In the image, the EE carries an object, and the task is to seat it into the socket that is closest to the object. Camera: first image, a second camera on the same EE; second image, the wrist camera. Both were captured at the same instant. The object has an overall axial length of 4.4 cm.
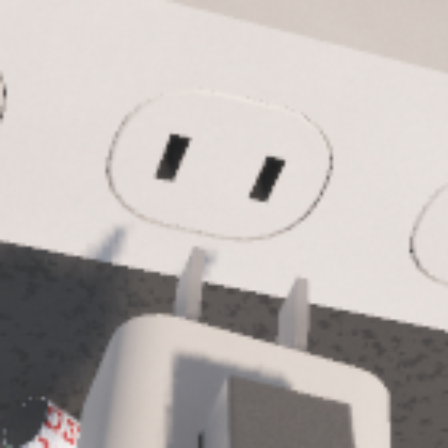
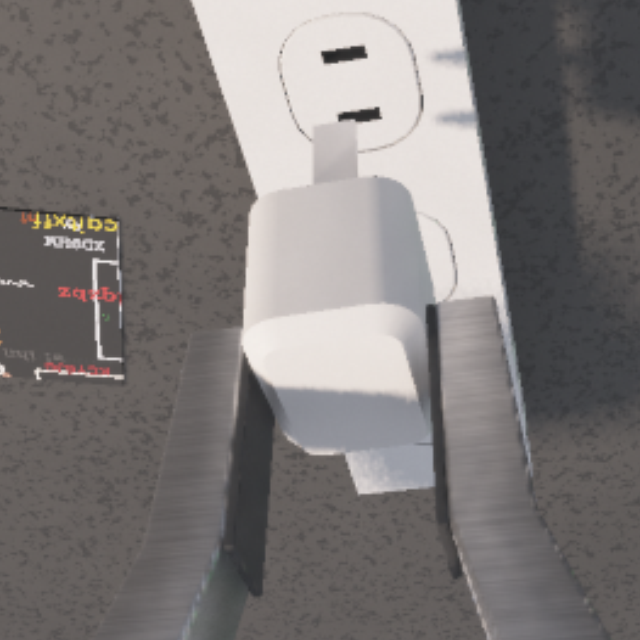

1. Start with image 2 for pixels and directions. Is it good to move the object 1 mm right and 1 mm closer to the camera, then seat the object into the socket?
No. That move goes the wrong way. Tilt the object's rear end 3° left and 6° closer to the camera, pivoting on its tip. Move the object 1 mm right and 1 mm farther from the camera. Then push it straight in.
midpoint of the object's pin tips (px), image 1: (243, 279)
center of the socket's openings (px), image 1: (220, 168)
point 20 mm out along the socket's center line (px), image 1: (230, 277)
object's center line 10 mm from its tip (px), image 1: (238, 339)
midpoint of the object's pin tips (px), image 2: (343, 154)
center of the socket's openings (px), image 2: (351, 86)
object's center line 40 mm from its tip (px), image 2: (348, 372)
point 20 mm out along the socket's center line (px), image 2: (348, 159)
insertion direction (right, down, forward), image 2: [0.01, -0.64, 0.77]
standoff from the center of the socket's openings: 20 mm
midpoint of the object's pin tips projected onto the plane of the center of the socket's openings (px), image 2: (347, 79)
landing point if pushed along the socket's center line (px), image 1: (232, 168)
